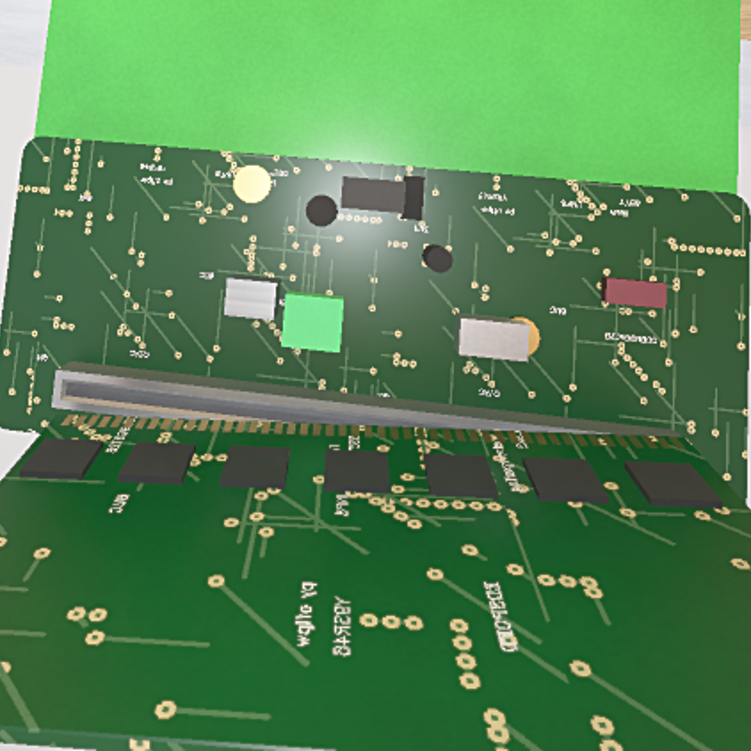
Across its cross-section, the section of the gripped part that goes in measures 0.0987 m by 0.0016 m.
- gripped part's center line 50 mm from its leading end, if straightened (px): (364, 594)
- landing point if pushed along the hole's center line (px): (359, 423)

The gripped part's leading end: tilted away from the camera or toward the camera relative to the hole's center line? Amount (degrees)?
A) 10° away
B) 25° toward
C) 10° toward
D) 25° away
C

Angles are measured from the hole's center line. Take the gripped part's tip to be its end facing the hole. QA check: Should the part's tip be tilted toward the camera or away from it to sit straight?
The tip should be tilted 10° away from the camera.
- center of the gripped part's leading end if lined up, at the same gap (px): (358, 430)
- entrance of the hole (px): (358, 424)
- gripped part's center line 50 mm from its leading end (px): (367, 694)
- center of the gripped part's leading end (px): (359, 429)

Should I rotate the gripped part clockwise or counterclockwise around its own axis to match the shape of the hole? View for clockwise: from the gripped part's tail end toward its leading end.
clockwise

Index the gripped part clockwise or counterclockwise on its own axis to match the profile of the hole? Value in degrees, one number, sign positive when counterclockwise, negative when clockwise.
-4
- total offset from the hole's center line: 0 mm
